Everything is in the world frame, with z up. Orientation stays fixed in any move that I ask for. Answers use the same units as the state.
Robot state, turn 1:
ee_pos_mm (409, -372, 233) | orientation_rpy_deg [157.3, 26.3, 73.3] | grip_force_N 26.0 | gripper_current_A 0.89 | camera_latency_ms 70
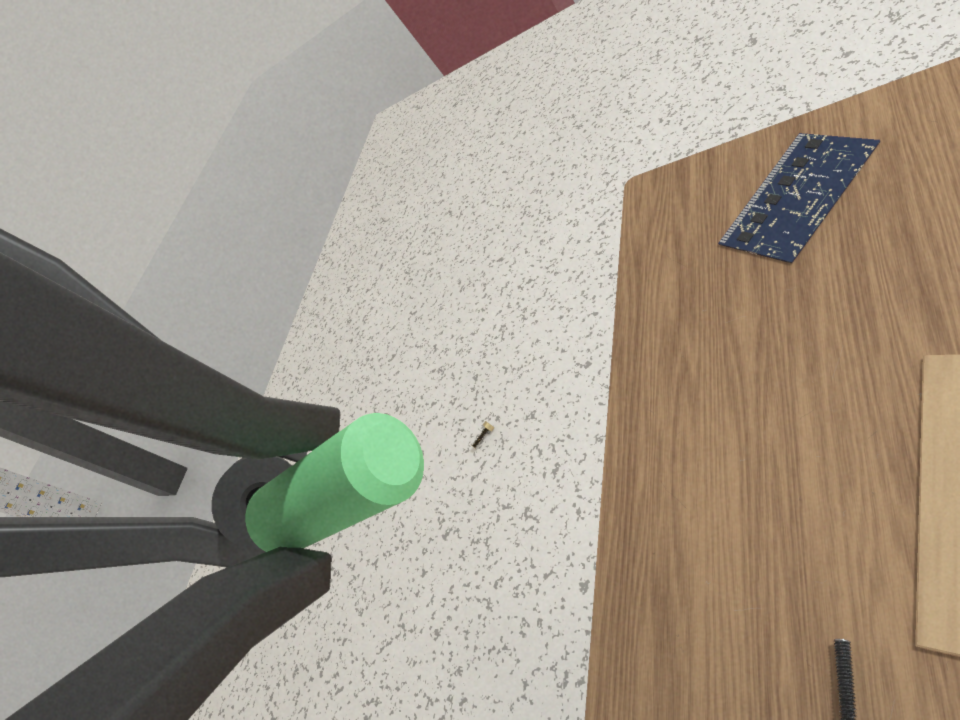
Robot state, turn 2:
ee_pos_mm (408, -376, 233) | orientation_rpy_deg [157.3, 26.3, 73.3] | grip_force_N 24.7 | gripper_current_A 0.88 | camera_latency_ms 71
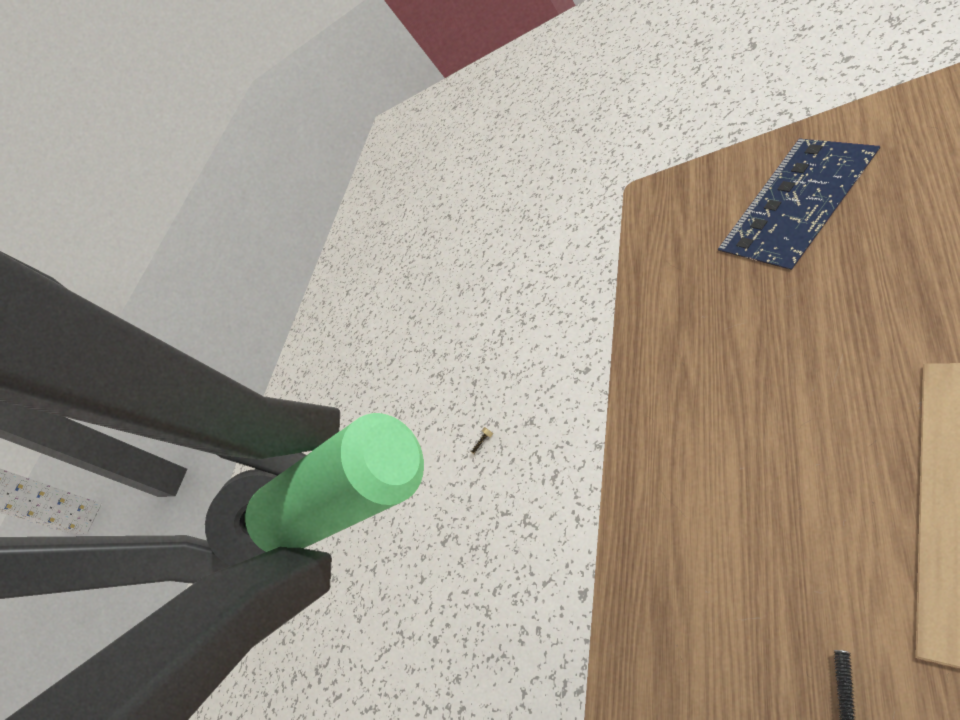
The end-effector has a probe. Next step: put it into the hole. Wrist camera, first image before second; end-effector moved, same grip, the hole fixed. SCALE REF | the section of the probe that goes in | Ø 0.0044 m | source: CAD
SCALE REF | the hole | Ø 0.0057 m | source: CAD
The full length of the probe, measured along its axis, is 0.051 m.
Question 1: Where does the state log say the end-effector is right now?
(408, -376, 233)
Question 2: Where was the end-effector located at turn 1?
(409, -372, 233)
